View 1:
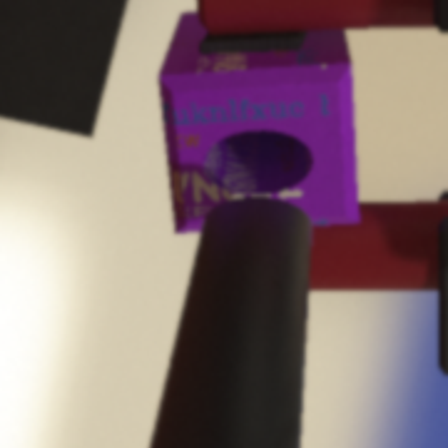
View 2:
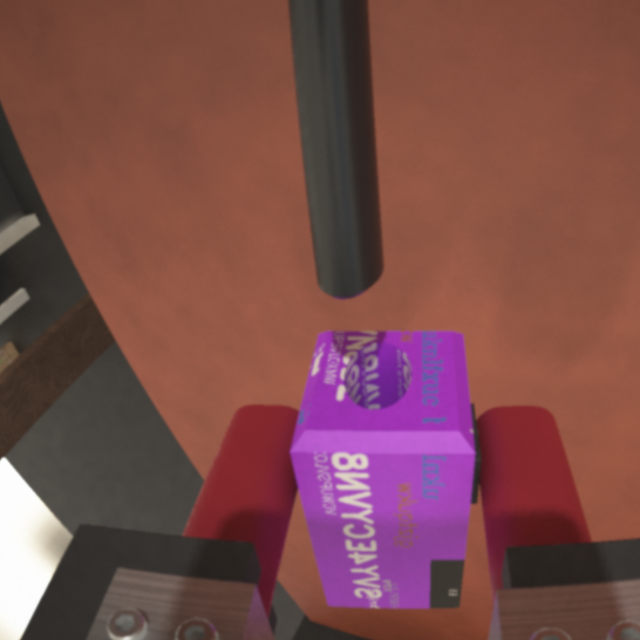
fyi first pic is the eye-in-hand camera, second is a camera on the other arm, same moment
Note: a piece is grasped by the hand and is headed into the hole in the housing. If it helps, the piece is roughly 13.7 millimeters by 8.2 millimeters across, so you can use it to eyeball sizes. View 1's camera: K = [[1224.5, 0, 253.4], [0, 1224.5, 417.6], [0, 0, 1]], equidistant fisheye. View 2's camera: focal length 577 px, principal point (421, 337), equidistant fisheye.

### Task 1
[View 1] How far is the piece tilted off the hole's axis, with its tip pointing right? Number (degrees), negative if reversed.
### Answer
2
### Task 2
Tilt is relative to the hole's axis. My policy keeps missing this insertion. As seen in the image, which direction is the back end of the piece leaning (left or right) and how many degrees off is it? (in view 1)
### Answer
Left, 2 degrees
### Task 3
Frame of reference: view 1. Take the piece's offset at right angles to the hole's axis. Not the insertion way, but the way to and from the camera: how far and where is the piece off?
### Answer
3 mm too far from the camera
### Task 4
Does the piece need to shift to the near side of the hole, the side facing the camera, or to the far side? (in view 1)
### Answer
near
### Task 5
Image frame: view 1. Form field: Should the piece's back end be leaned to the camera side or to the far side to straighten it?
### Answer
The back end should be leaned 2° to the camera side.
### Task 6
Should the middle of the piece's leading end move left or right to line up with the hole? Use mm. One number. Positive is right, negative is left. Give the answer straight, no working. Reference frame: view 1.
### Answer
0
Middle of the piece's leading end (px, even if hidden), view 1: (257, 224)
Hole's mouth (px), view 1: (258, 163)
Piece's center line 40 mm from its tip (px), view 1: (232, 395)
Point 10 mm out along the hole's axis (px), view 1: (256, 188)
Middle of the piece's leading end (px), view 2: (351, 275)
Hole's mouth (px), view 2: (377, 373)
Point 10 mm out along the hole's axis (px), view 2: (374, 313)
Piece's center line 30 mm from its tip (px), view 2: (330, 27)
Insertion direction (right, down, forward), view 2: [0.00, 0.82, 0.57]
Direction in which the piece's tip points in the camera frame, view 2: [0.03, 0.84, 0.54]
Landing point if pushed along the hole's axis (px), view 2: (359, 374)
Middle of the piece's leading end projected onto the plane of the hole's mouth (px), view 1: (260, 181)
